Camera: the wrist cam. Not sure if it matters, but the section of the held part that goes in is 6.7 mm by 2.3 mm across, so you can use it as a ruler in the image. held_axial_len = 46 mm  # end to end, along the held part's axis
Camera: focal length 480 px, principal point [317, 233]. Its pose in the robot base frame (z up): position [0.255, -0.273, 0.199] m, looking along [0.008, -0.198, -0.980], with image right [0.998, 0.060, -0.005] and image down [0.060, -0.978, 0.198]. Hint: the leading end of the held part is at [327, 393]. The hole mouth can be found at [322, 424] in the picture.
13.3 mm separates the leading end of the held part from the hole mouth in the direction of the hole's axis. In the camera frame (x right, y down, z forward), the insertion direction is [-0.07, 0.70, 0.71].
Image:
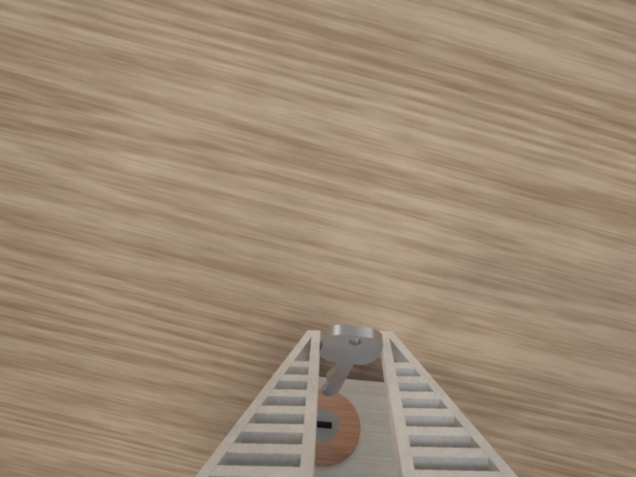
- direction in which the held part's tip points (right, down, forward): [-0.18, 0.64, 0.75]
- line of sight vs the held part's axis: 25°
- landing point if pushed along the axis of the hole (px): [324, 409]
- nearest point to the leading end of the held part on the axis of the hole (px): [325, 409]
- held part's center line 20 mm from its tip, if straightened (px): [332, 365]

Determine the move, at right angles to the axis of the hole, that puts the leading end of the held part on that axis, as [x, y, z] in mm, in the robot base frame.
[-0.4, -3.4, 5.1]

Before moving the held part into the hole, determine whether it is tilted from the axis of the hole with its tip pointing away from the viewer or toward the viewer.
away

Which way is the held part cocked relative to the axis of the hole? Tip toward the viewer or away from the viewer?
away

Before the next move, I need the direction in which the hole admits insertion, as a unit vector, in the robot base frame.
[-0.02, -0.83, -0.55]

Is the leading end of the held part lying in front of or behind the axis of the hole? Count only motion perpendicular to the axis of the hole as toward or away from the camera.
behind

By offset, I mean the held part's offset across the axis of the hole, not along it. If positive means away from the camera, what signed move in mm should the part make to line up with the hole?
-6.1 mm

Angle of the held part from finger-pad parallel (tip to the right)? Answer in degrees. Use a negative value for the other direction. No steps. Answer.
-12

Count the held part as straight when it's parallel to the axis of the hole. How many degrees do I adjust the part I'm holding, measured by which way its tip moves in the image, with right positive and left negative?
7°

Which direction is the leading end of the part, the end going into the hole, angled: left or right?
left
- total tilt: 7°
